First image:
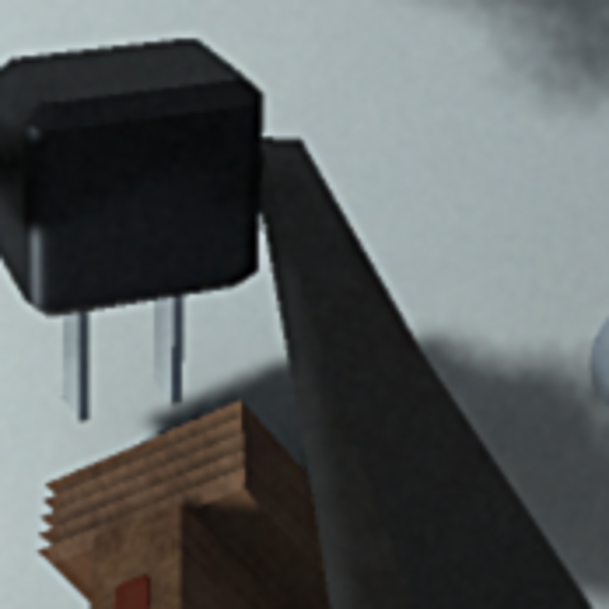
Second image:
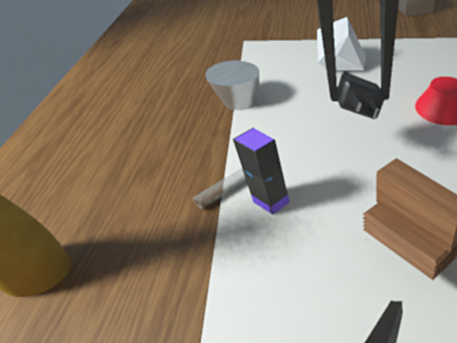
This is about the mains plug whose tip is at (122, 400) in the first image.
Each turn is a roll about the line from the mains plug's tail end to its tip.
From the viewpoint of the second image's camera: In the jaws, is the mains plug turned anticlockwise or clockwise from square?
clockwise
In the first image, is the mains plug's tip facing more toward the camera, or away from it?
away
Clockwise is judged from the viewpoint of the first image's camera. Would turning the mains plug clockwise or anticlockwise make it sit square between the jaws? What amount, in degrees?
clockwise, 21°
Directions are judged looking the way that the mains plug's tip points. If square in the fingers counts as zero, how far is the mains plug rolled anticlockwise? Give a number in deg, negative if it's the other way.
21
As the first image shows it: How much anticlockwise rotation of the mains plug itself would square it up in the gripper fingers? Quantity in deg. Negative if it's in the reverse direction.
-21
